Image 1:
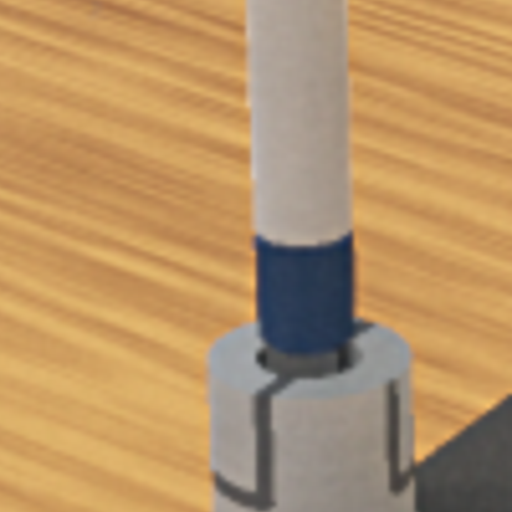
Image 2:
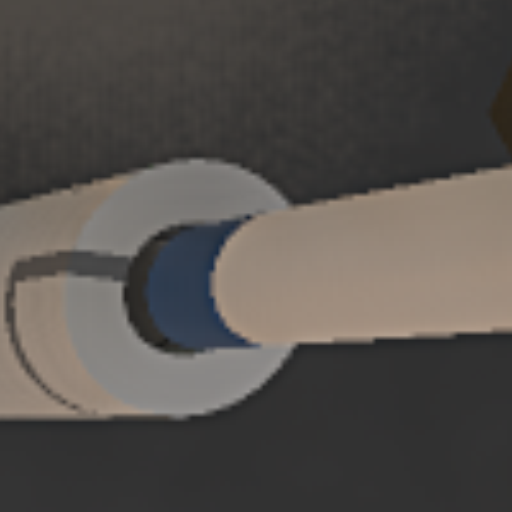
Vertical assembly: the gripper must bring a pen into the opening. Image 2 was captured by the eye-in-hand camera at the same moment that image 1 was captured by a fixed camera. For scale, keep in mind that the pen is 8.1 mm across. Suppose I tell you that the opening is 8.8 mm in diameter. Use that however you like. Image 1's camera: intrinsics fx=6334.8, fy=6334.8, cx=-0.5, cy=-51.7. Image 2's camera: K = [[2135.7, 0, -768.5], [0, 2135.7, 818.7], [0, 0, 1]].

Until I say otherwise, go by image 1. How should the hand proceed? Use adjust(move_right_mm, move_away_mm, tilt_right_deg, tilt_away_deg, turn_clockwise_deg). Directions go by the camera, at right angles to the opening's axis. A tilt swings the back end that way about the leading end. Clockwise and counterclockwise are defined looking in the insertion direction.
adjust(0.1, 0.2, 0, 0, 0)
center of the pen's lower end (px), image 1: (307, 340)
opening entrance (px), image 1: (309, 356)
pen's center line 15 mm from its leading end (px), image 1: (302, 172)
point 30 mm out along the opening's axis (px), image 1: (297, 17)
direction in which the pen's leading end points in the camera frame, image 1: [0.05, 0.93, 0.36]
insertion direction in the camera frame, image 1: [0.05, 0.93, 0.36]
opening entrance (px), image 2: (187, 289)
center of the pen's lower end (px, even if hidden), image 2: (200, 288)
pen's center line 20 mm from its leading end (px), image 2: (361, 267)
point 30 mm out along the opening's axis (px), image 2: (443, 256)
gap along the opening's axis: 1.5 mm
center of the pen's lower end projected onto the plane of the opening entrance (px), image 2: (190, 289)
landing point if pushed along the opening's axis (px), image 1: (308, 357)
